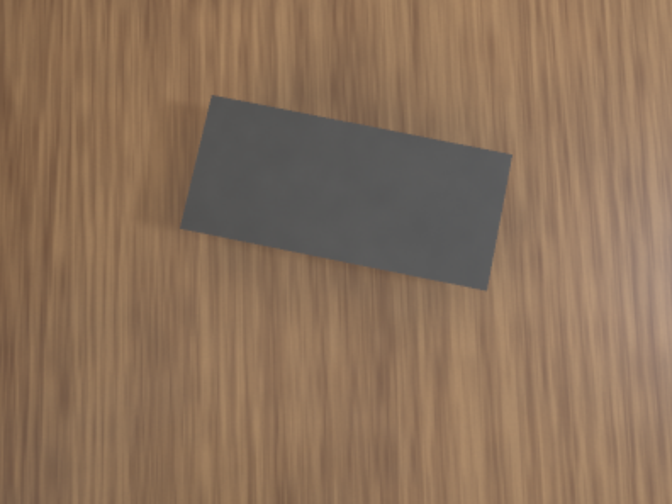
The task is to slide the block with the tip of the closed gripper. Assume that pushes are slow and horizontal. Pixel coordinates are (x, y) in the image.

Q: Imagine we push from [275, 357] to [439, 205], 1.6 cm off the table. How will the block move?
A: It slides, and turns counterclockwise by about 35° (seen from above).
